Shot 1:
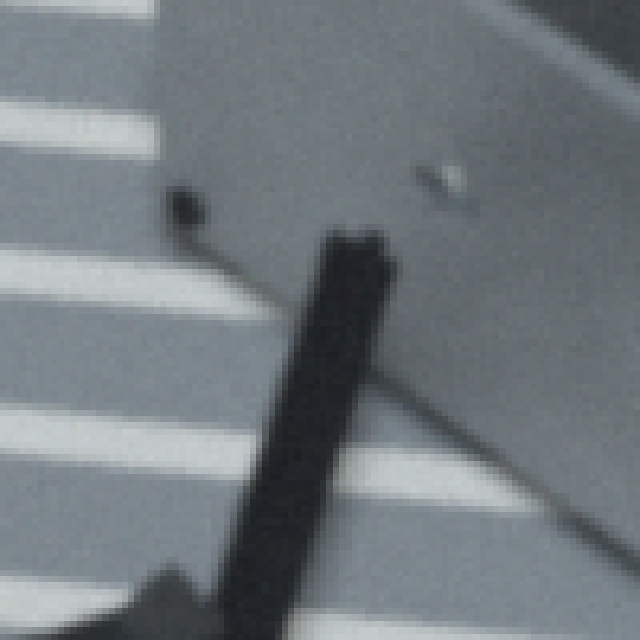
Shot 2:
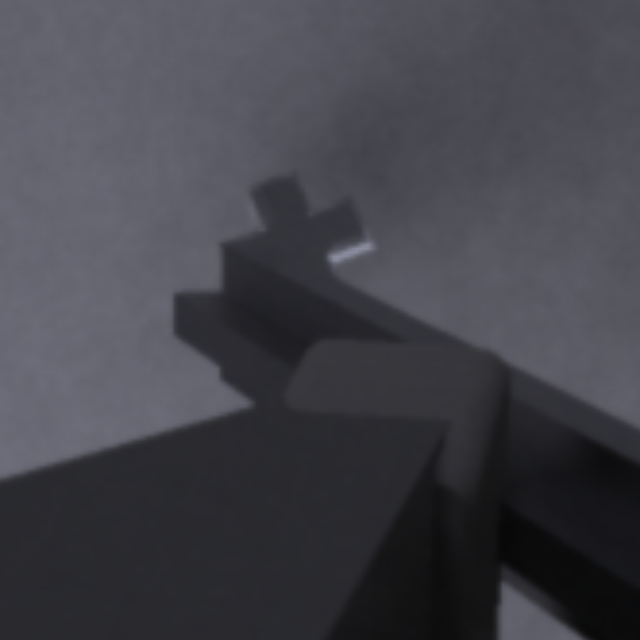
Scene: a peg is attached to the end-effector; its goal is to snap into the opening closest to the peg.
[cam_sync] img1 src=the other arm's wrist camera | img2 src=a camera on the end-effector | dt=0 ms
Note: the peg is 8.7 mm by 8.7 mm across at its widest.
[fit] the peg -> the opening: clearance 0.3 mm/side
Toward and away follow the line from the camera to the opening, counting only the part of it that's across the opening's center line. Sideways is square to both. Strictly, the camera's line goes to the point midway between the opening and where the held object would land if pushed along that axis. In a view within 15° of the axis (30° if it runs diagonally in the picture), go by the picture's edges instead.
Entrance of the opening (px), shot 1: (443, 195)
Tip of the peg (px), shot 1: (362, 250)
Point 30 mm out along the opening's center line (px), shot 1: (265, 349)
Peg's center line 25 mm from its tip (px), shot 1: (305, 428)
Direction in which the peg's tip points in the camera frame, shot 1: [0.25, -0.82, 0.51]
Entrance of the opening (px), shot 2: (295, 246)
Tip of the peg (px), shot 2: (241, 310)
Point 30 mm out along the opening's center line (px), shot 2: (204, 405)
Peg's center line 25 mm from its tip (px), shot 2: (361, 382)
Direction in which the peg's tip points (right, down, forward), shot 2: [-0.44, -0.06, 0.89]
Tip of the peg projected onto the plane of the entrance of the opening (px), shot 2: (276, 250)
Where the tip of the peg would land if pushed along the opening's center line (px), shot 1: (434, 188)
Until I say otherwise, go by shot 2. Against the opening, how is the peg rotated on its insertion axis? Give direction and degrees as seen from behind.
Clockwise 24°
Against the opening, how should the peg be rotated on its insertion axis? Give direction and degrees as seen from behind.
Anticlockwise 24°
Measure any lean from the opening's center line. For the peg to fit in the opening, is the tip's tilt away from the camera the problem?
Yes
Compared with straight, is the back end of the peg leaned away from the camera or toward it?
Toward the camera
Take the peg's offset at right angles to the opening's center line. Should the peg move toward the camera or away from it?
toward
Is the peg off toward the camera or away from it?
away
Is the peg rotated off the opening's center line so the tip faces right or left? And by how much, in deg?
18° left
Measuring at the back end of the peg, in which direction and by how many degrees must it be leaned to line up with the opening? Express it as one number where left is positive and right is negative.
+18°
